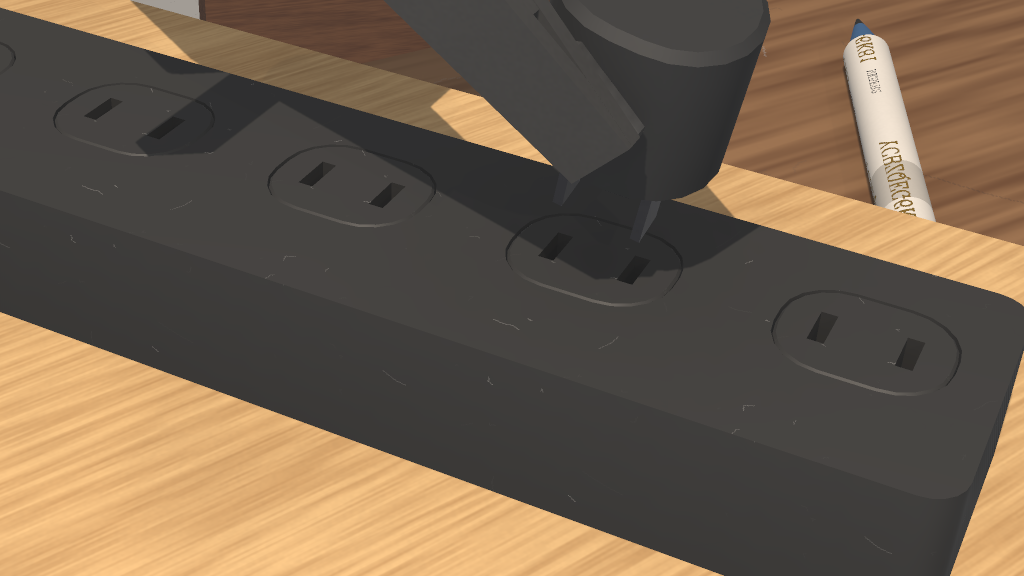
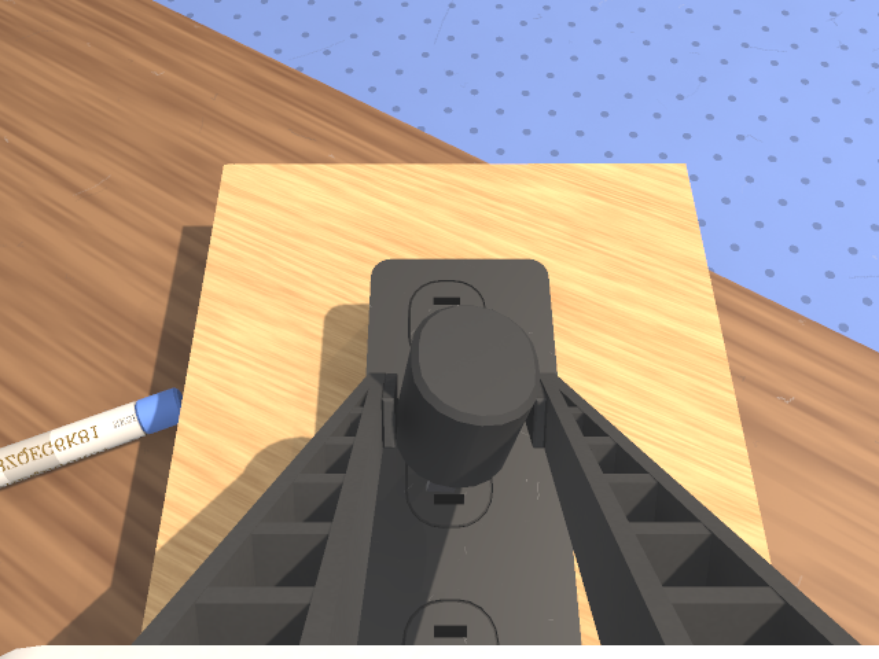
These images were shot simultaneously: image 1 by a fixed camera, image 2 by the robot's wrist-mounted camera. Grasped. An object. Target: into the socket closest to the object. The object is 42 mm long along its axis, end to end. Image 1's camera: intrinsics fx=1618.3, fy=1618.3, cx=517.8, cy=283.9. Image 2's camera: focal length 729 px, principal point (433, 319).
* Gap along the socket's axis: 7.0 mm
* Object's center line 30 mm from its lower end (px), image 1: (646, 58)
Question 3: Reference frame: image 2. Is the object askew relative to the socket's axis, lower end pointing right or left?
Left
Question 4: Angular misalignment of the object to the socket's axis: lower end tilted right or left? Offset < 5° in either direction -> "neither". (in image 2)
Left
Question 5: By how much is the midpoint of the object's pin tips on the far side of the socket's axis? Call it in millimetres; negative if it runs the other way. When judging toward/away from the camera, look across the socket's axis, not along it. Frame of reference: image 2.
-0.1
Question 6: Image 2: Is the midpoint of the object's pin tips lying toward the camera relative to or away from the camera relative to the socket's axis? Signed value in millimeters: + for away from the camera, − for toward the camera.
-0.1
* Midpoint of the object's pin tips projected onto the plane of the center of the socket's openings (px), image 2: (439, 473)
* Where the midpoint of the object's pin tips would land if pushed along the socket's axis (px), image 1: (600, 250)
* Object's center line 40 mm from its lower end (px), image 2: (475, 364)
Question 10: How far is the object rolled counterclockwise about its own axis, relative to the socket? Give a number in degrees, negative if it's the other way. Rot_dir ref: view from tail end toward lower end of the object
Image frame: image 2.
0
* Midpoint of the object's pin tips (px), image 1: (603, 211)
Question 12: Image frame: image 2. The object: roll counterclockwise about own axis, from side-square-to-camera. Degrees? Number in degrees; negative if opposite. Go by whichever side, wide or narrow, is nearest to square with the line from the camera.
19
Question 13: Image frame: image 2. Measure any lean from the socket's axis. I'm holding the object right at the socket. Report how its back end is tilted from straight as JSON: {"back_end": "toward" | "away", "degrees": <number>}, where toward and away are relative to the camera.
{"back_end": "away", "degrees": 12}
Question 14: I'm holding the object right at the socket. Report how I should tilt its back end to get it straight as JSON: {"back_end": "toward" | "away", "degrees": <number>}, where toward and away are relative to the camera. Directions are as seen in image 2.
{"back_end": "toward", "degrees": 12}
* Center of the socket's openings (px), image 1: (594, 258)
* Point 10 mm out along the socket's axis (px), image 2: (449, 460)
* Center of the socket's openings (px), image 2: (448, 473)
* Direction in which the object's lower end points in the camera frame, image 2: [-0.17, 0.63, 0.76]
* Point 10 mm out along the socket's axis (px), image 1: (599, 201)
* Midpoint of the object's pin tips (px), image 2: (439, 464)
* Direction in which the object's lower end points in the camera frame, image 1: [-0.15, 0.65, 0.75]
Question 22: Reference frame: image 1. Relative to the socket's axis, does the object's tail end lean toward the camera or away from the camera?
Toward
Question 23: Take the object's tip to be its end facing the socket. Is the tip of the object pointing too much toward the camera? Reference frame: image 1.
No
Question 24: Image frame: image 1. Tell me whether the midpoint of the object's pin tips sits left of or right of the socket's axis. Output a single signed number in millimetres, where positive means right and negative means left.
0.8
